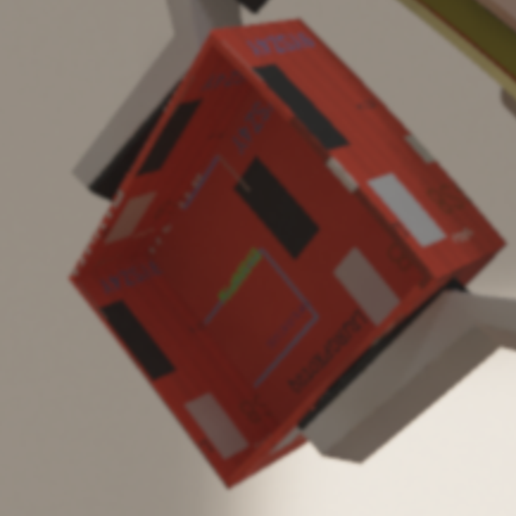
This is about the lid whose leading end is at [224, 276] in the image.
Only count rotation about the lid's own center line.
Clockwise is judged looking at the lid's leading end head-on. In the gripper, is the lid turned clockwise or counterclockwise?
Clockwise
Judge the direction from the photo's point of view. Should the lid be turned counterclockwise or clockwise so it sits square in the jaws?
Counterclockwise
